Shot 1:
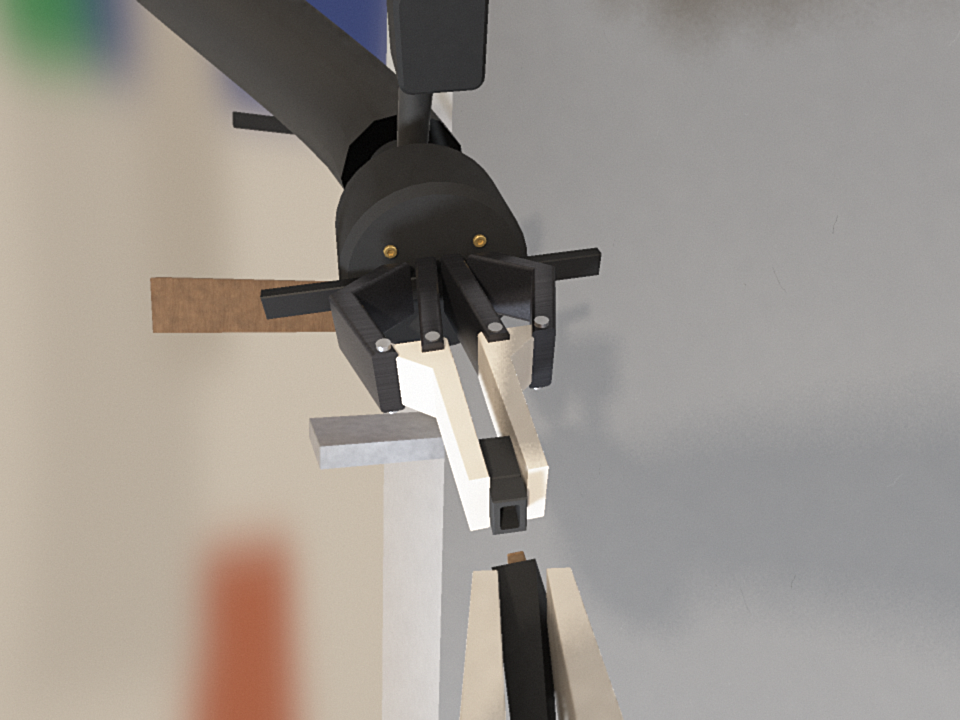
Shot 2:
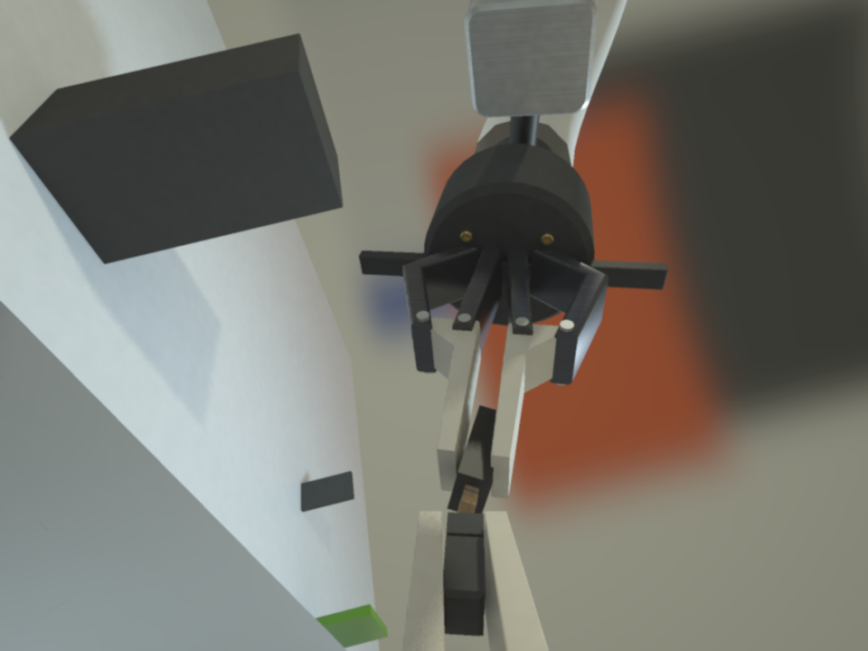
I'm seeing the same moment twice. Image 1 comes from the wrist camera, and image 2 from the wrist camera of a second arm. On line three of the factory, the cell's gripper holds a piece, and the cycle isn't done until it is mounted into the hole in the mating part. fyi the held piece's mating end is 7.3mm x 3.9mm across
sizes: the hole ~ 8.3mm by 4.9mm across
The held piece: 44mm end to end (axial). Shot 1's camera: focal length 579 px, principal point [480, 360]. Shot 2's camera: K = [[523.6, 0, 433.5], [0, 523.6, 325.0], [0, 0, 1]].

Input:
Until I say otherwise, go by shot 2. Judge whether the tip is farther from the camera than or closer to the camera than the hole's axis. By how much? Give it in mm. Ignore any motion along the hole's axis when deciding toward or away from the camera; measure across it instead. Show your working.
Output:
Shot 2: tip at [465, 512], hole at [465, 531]
Shot 1: tip at [518, 562], hole at [510, 517]
Let g be the gap along the axis, d the offset away from shot 2's camera, and s the offset to the right in shot 2
s ≈ 0.0 mm
In shot 2 it looks 4.7 mm out along the axis: 0.67 g - 0.75 d = 4.7
In shot 1 it looks 10.2 mm out along the axis: 0.76 g + 0.64 d - 0.1 s = 10.2
Solving: g = 10.7 mm, d = 3.3 mm
So: 3.3 mm farther
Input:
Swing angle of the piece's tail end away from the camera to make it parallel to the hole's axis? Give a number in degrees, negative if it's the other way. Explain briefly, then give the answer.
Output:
Tip at [465, 512]
30 mm back along its center line: [479, 442]
If it were straight, that would be at [467, 448]
The difference has a component of 7.4 px closer to the camera
At about 2.7 px/mm, that's 7.4 / 2.7 = 2.7 mm
Its tail end leans asin(2.7 / 30) = 5° that way, so its tip points farther from the camera
So: 5
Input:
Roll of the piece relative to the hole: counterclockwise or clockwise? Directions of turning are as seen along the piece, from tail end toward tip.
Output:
counterclockwise
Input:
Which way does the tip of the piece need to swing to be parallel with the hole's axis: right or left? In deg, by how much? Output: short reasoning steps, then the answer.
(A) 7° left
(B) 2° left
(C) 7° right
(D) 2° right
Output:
Tip at [465, 512]
30 mm back along its center line: [479, 442]
If it were straight, that would be at [467, 448]
The difference has a component of 11.8 px right
At about 3.16 px/mm, that's 11.8 / 3.16 = 3.7 mm
Its tail end leans asin(3.7 / 30) = 7° that way, so its tip points left
So: C
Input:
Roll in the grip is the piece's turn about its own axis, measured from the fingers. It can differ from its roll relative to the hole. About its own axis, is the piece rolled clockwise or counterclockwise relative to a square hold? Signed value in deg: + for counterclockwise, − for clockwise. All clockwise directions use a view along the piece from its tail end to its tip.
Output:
13
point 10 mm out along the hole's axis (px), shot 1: [518, 551]
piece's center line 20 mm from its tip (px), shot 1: [525, 640]
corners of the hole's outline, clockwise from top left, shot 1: [500, 507], [520, 504], [519, 527], [500, 530]
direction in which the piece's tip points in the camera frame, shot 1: [-0.01, -0.48, 0.88]
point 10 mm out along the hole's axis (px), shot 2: [466, 504]
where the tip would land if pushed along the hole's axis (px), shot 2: [465, 542]
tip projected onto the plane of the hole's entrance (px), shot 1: [510, 526]
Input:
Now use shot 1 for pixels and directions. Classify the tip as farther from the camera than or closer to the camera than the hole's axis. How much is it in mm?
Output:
3.2 mm farther
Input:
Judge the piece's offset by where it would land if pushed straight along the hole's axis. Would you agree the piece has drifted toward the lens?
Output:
No
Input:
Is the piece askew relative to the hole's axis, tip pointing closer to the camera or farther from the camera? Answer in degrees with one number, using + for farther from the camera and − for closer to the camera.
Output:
6
